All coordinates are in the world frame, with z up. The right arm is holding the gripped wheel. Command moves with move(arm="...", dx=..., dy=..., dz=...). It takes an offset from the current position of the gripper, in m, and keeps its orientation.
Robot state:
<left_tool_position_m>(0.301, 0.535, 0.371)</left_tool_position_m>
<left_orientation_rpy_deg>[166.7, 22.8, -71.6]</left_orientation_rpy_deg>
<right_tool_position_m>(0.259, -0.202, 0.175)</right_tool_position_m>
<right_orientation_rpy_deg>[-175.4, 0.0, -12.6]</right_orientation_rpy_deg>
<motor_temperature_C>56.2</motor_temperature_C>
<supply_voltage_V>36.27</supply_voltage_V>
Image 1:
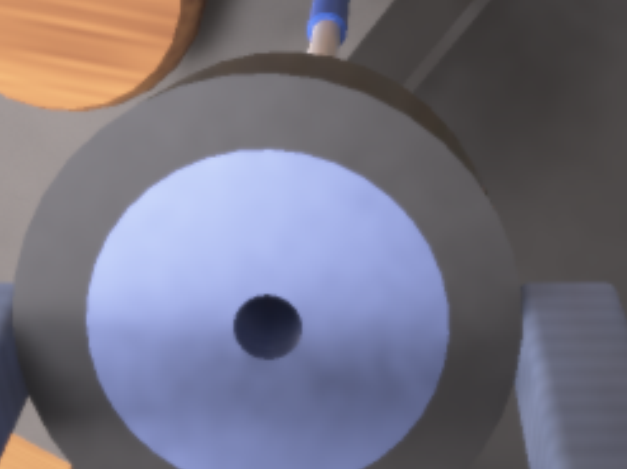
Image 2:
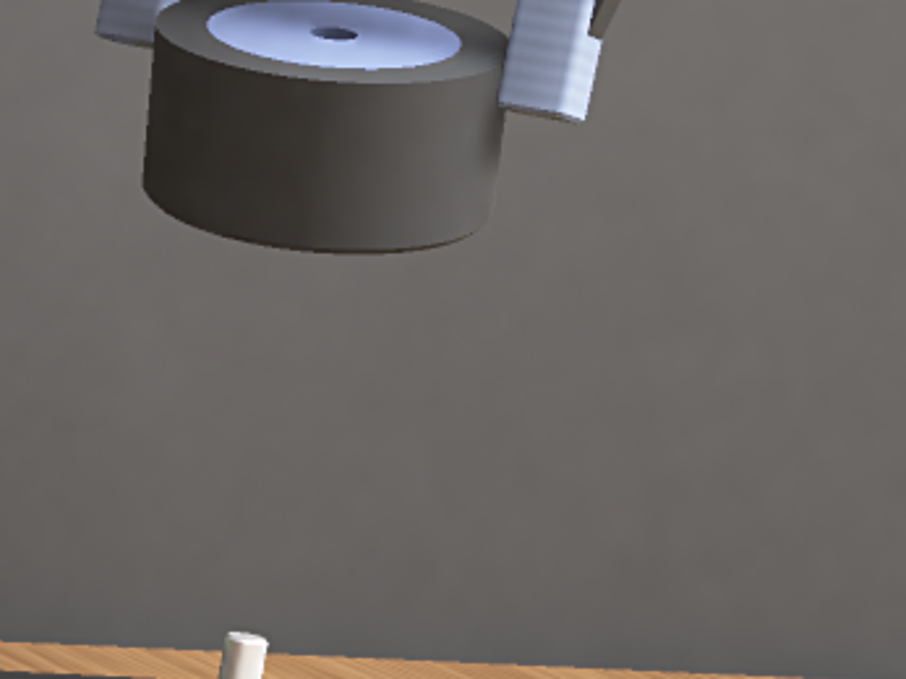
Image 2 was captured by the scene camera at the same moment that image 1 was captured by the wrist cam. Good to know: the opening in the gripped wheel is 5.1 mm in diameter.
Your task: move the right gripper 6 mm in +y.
move(arm="right", dx=0.000, dy=0.006, dz=0.000)
